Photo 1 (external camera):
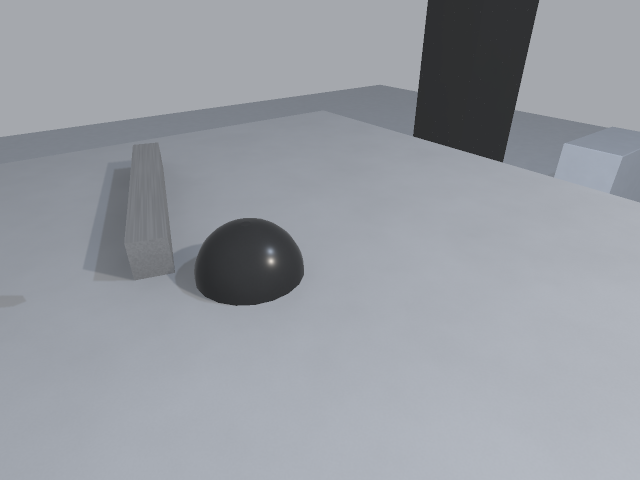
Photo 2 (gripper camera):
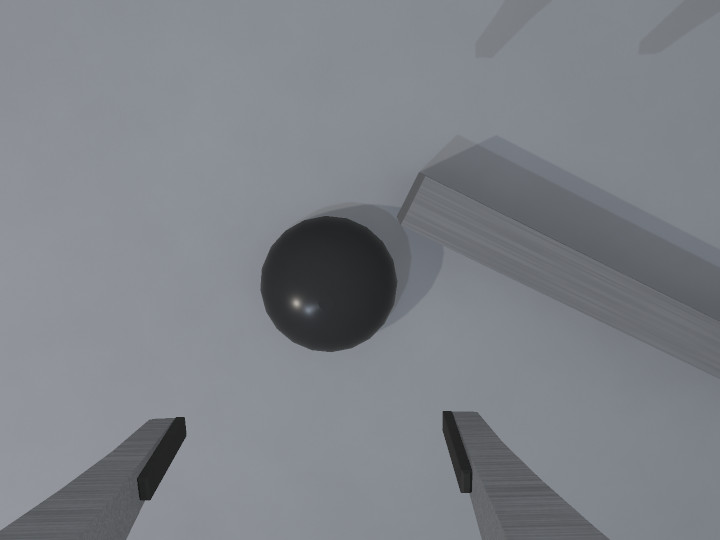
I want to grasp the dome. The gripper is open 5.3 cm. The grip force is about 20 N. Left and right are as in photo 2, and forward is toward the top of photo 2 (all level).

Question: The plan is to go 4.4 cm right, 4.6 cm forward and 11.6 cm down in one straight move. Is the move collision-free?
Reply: Yes.
